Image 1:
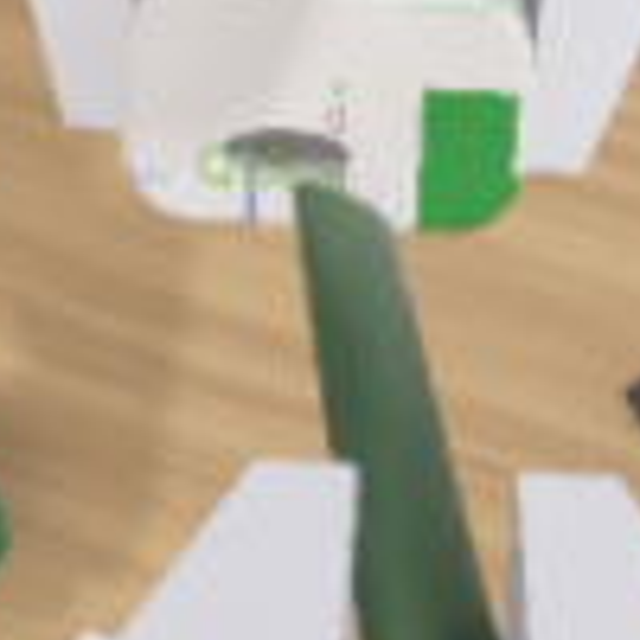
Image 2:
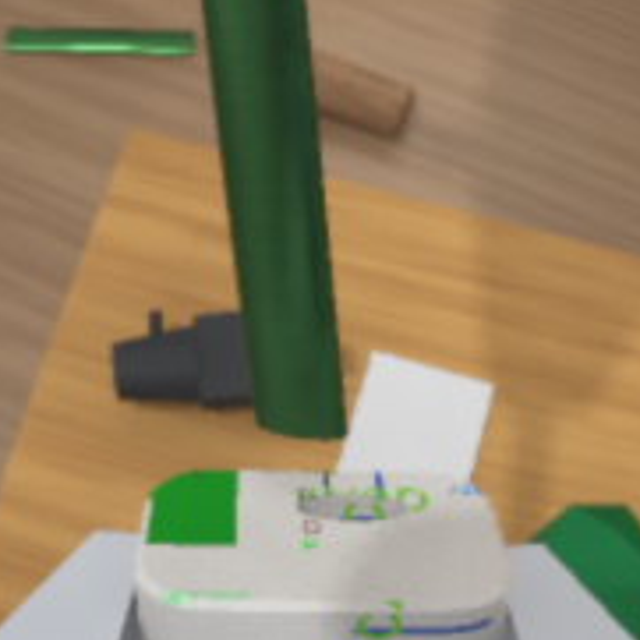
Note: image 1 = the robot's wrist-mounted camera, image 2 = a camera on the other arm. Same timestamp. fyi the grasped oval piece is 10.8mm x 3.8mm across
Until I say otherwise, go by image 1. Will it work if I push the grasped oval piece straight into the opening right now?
No. Tilt the grasped oval piece's back end 8° left, pivoting on its leading end. Roll it 27° counterclockwise, as seen from its back end. Move the grasped oval piece 5.9 mm left and 0.7 mm closer to the camera. Then slide it straight in.
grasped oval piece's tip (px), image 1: (342, 211)
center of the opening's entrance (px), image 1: (286, 154)
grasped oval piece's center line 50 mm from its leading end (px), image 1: (404, 514)
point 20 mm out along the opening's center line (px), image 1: (268, 247)
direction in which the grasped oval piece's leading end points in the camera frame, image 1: [-0.14, -0.30, 0.94]
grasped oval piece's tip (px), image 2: (301, 429)
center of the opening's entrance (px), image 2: (352, 507)
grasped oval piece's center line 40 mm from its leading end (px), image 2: (258, 57)
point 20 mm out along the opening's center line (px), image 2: (363, 344)
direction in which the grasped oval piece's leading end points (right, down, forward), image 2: [0.09, 0.94, 0.34]
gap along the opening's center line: 9.1 mm
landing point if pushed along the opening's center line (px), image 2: (298, 500)
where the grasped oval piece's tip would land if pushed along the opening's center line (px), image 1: (347, 170)
